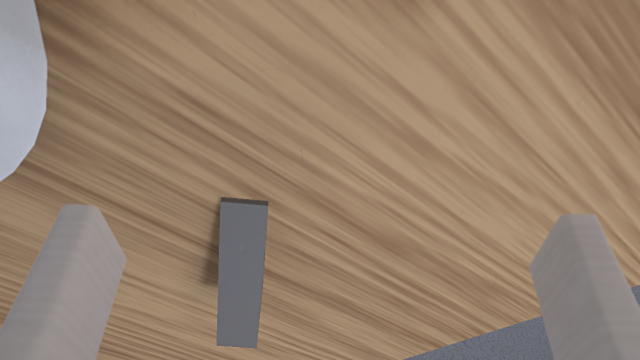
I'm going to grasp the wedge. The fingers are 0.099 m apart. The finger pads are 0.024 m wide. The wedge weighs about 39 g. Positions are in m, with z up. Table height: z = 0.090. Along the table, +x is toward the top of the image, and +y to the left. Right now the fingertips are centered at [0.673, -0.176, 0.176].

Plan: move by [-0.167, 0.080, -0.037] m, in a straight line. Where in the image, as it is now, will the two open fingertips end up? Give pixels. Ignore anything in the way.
[80, 348] and [267, 352]

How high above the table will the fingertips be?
0.048 m

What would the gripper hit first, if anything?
Nothing

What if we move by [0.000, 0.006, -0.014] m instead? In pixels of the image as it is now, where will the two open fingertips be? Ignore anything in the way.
[106, 188] and [504, 195]
